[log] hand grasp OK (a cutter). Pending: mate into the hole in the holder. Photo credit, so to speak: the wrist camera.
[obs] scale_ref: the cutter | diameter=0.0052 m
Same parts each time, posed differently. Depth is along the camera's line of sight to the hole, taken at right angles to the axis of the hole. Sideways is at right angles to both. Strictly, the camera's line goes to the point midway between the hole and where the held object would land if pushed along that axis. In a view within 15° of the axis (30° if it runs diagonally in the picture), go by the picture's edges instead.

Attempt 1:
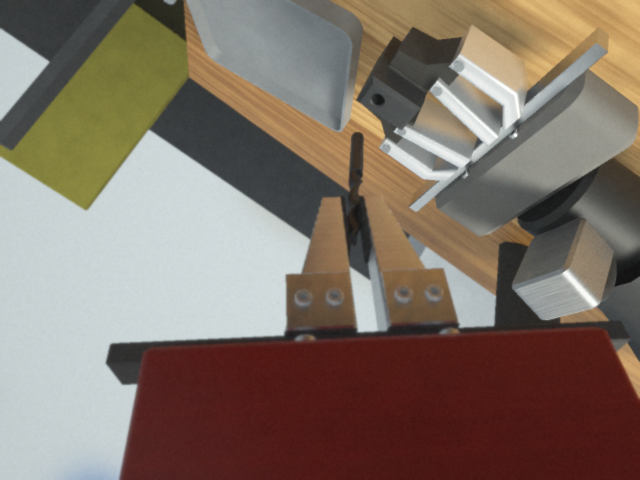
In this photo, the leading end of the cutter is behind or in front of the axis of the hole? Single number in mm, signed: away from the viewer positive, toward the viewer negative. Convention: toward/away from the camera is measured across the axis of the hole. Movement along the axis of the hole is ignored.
-2
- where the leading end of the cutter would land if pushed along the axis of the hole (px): (377, 96)

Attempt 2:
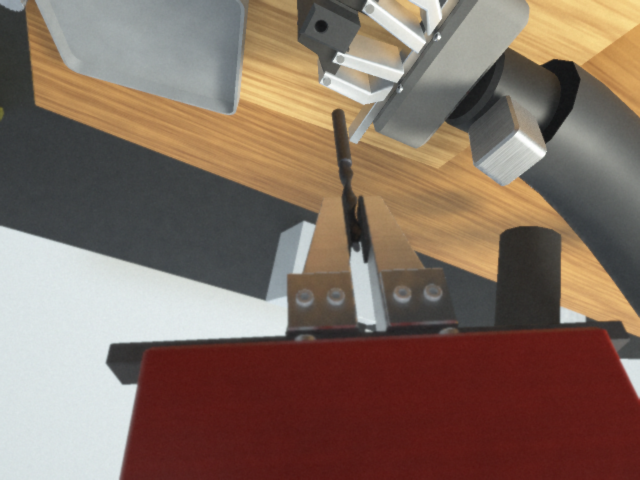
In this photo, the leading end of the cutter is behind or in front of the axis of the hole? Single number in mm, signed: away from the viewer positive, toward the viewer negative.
3
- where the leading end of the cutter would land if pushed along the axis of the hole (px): (326, 32)

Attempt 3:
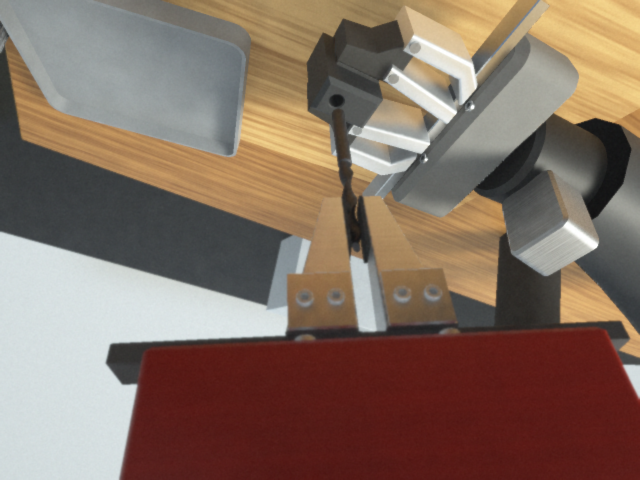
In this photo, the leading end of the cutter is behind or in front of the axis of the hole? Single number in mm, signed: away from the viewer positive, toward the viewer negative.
0
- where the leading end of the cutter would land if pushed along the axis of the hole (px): (336, 101)

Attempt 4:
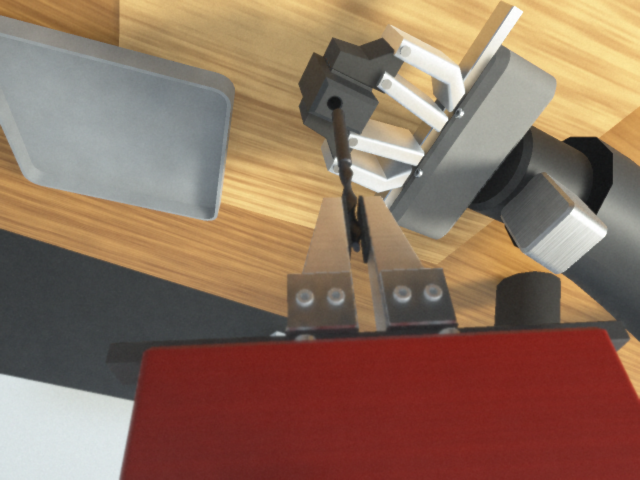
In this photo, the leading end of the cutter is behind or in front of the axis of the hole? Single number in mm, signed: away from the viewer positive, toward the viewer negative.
0
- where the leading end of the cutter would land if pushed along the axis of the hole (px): (333, 104)

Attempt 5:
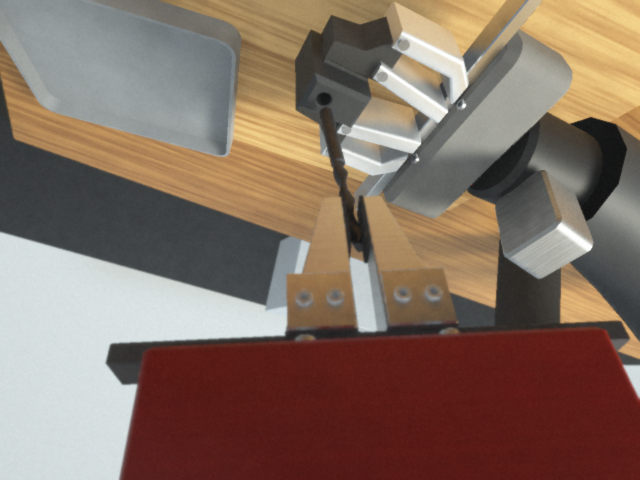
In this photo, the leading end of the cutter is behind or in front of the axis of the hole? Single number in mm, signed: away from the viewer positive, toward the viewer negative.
2
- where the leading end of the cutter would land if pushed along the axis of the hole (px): (324, 104)

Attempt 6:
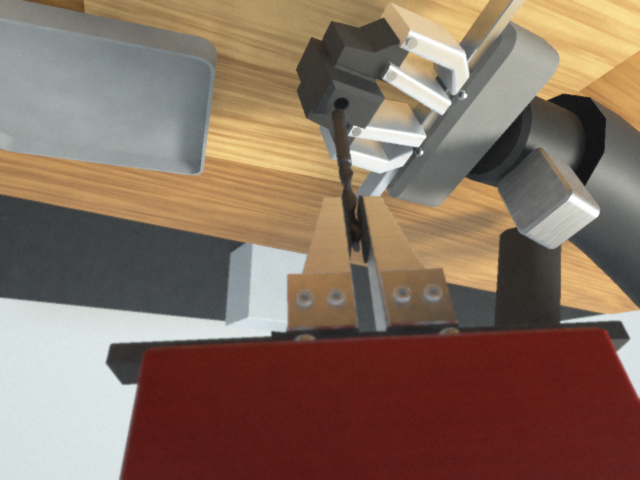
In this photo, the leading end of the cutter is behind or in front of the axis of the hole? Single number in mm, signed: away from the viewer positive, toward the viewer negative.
0
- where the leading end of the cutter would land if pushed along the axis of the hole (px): (335, 107)
